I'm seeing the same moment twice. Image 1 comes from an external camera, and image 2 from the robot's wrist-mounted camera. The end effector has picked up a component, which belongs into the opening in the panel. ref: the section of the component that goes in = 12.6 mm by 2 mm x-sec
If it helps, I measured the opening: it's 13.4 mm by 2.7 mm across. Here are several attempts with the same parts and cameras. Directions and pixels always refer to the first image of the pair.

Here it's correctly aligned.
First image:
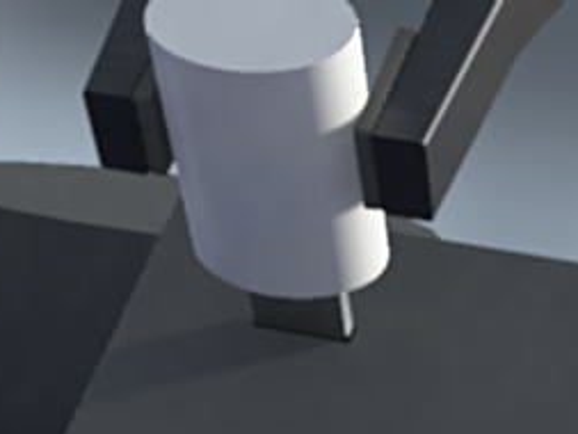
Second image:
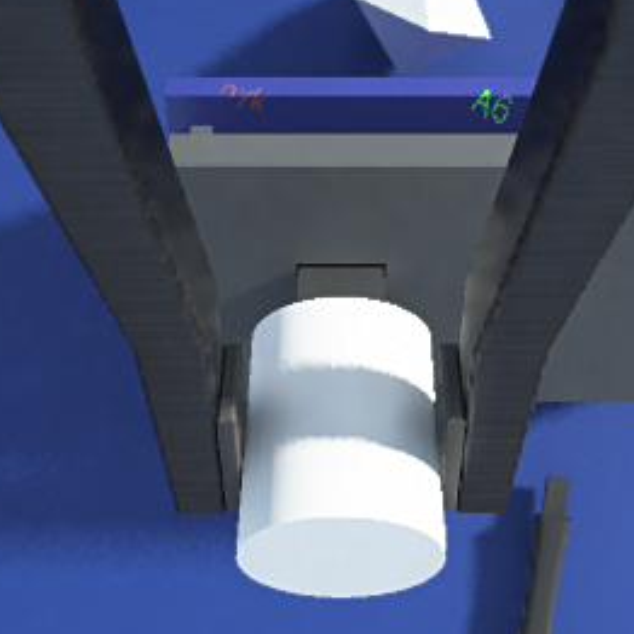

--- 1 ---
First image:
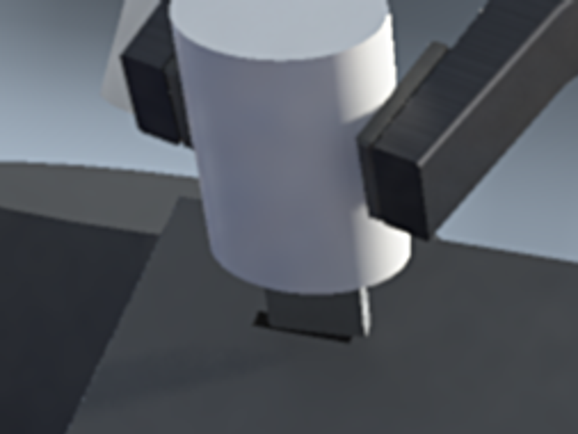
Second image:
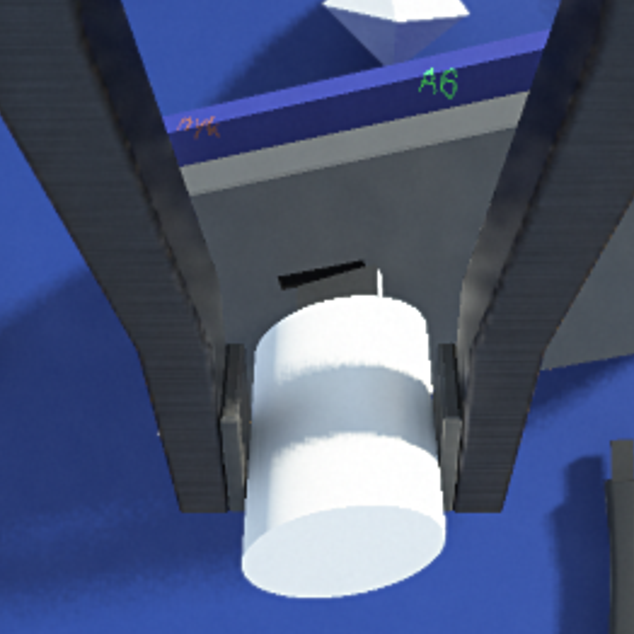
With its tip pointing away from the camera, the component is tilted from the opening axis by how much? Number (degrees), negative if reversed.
-1
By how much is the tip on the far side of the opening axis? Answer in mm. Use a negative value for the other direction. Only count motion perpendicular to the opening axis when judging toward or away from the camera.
-1.5
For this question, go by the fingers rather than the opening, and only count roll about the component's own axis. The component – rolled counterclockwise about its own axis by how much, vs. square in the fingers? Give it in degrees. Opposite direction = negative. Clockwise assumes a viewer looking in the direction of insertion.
+19
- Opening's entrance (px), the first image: (303, 327)

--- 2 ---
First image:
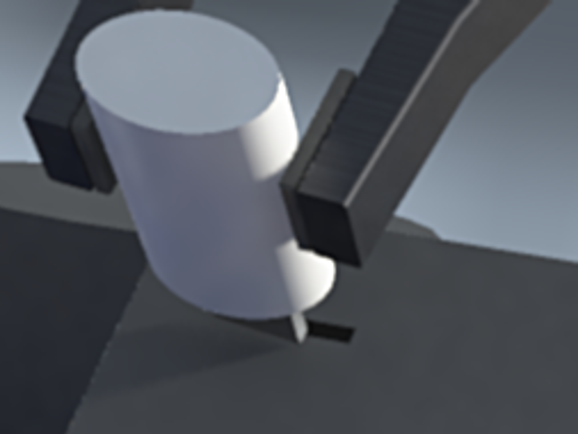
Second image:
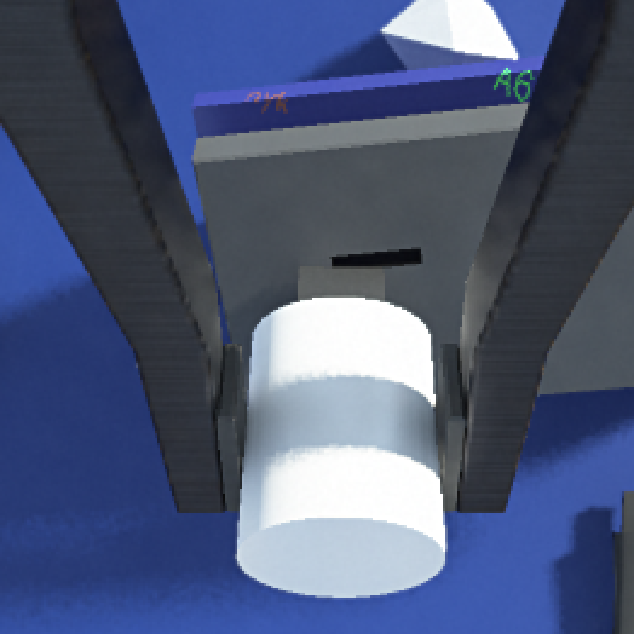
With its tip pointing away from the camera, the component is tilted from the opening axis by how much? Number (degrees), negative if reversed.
+7
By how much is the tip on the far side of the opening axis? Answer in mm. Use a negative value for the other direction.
+1.4
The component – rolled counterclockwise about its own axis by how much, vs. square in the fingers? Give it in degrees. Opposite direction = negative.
-1
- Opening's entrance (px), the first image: (303, 327)

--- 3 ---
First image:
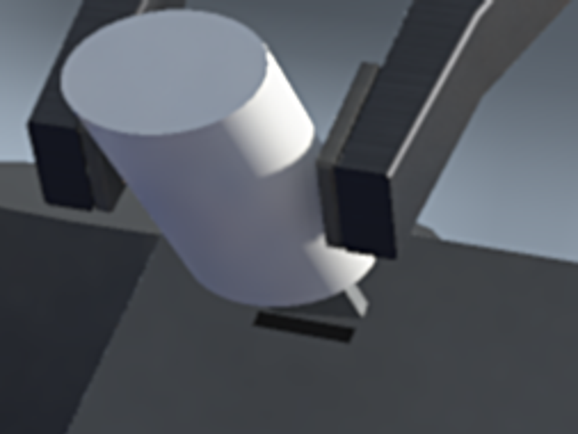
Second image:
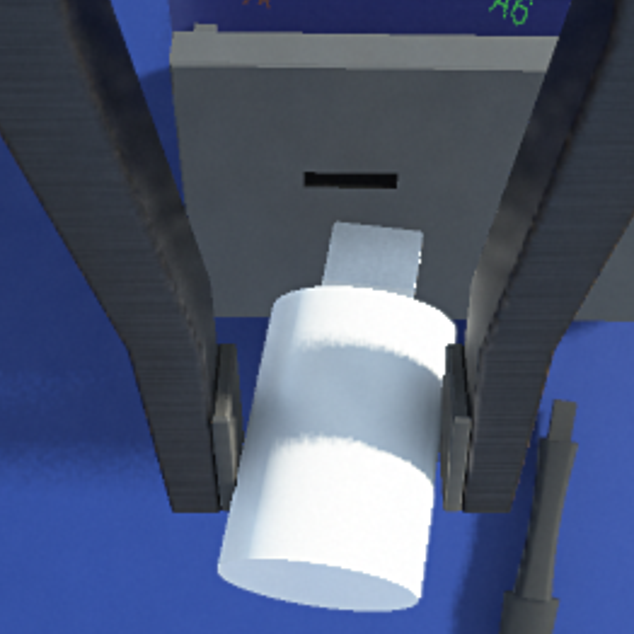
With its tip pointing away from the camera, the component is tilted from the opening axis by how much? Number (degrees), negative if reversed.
+8
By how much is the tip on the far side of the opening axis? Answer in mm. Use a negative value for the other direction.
-4.1
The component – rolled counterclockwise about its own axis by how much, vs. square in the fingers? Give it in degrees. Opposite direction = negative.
+1
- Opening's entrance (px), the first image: (303, 327)

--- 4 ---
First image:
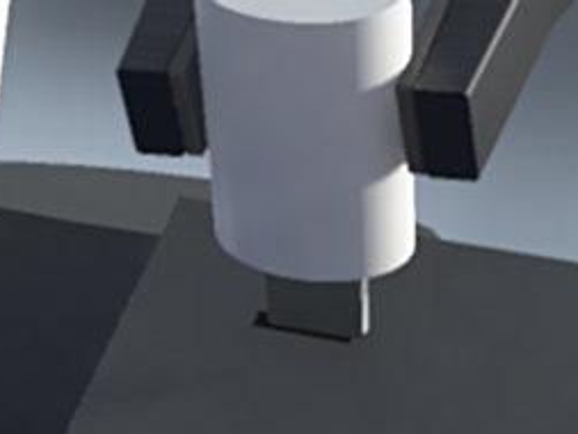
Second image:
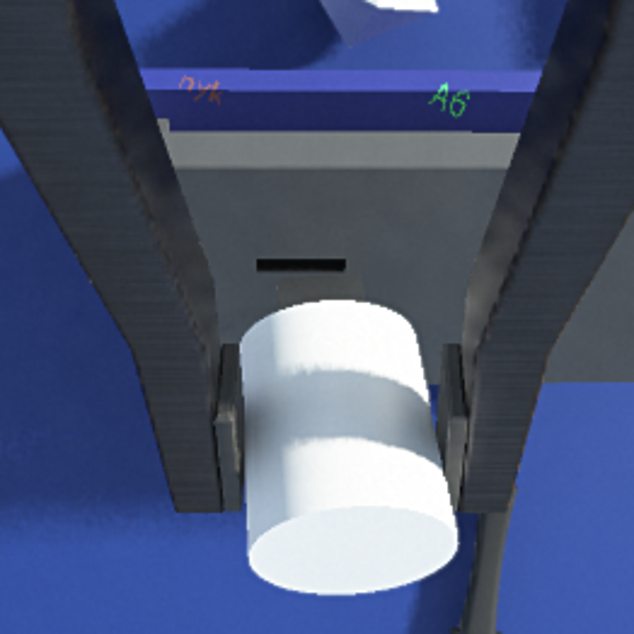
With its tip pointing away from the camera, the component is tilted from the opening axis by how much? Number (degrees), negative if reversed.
-6
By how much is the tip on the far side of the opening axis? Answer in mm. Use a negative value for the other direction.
-2.3
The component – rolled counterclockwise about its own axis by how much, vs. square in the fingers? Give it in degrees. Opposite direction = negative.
0
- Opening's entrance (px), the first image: (303, 327)

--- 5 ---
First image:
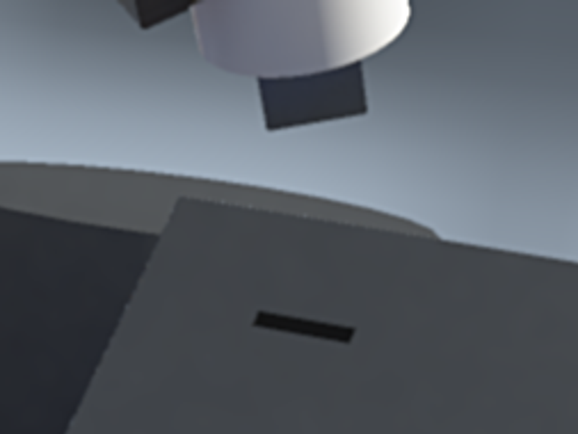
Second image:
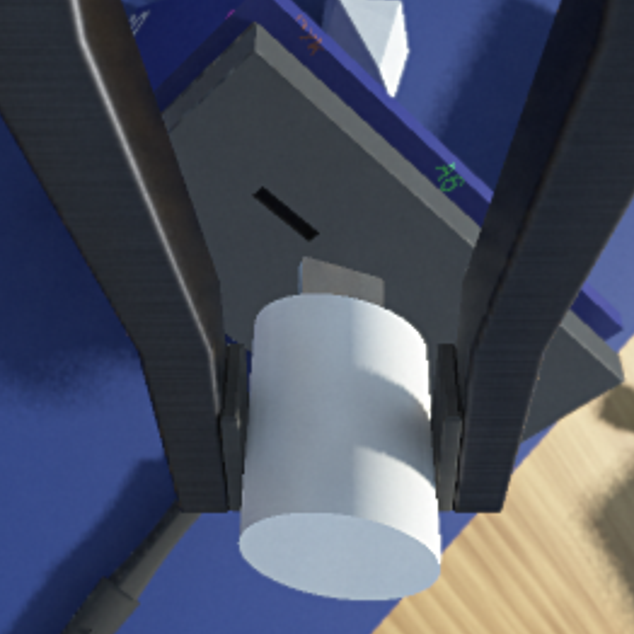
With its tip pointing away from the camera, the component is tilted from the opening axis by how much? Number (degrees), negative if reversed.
0
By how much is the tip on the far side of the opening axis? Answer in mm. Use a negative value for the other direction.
+11.1
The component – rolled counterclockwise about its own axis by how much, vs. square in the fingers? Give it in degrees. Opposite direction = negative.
-20
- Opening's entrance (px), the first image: (303, 327)
